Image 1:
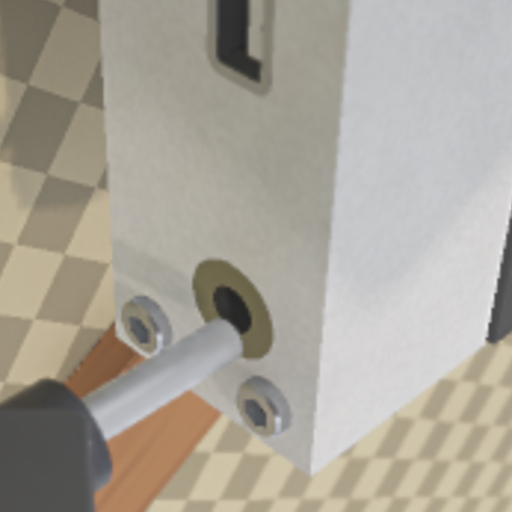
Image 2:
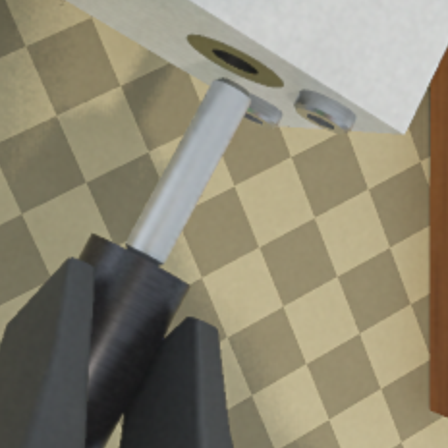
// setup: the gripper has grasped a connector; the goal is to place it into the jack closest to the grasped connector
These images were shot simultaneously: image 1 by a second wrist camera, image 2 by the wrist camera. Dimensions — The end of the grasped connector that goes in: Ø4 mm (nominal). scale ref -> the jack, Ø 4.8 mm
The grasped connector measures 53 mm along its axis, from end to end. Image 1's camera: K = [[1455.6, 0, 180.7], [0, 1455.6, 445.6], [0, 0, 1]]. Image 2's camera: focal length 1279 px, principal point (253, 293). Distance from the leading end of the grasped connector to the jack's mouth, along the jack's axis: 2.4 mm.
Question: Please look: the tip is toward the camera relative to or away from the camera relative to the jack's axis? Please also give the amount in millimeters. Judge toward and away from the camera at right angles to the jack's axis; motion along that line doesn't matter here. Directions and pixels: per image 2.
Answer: Toward, 1.9 mm

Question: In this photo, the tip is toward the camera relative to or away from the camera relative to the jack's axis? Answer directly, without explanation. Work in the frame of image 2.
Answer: Toward

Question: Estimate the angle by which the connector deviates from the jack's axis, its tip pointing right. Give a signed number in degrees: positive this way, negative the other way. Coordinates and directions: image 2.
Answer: 2.1

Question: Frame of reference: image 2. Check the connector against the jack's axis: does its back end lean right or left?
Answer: Left

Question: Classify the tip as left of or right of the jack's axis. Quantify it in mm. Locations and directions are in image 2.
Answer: Right, 1.0 mm

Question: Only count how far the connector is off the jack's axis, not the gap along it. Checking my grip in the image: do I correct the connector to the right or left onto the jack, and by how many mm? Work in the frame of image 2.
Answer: Left, 1.0 mm

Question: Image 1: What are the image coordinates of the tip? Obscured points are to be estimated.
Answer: (230, 336)

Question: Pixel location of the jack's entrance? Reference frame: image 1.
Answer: (232, 309)

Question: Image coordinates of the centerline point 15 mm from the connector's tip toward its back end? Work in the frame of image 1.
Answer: (99, 416)

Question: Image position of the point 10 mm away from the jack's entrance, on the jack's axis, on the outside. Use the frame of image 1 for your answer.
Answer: (149, 364)

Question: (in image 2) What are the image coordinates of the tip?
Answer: (235, 85)

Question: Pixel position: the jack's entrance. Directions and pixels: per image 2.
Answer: (235, 61)

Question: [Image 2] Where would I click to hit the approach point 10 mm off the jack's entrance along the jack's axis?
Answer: (187, 158)

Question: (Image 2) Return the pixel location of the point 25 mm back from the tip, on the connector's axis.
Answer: (104, 328)

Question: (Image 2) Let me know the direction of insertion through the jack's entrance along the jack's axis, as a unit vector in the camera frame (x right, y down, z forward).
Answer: [0.43, -0.90, 0.06]

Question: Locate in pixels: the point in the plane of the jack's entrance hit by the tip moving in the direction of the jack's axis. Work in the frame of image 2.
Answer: (246, 62)

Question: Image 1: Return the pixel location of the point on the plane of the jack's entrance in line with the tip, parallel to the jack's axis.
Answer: (250, 323)

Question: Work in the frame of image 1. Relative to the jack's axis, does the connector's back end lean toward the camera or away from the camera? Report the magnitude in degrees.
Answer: Toward, 1.0°
